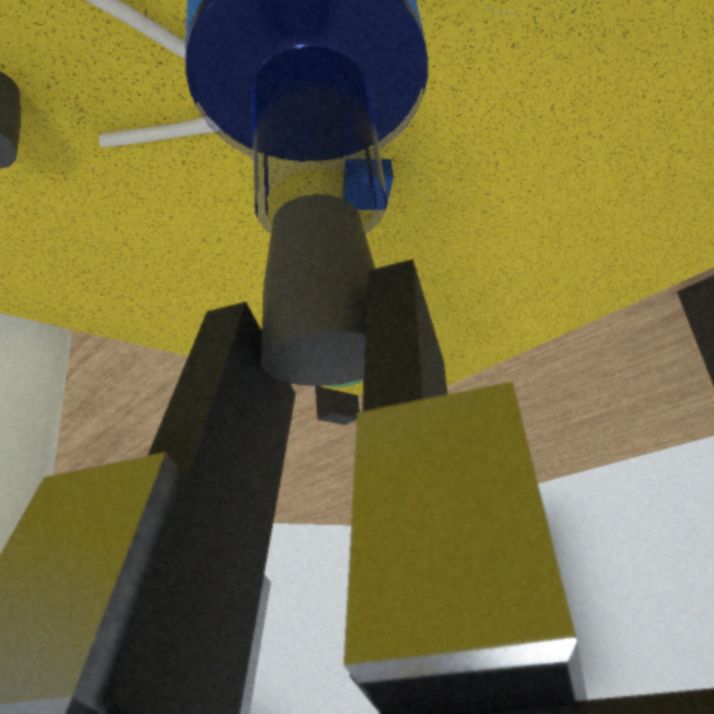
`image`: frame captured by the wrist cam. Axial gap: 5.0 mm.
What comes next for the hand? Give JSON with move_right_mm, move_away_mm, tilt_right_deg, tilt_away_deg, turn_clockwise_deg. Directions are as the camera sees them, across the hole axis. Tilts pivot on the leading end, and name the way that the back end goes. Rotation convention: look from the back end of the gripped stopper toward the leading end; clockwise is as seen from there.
{"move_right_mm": 1.2, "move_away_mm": 1.4, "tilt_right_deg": 1, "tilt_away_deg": 0, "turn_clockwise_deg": 0}
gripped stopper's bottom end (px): (317, 223)
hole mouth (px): (321, 208)
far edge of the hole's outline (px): (324, 241)
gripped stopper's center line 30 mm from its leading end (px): (326, 357)
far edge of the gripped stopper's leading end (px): (319, 249)
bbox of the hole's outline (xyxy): [265, 169, 376, 241]
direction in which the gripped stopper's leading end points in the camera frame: [-0.10, -0.90, 0.42]
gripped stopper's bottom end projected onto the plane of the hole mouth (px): (315, 204)
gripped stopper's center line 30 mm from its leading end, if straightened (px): (328, 357)
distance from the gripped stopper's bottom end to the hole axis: 1.8 mm
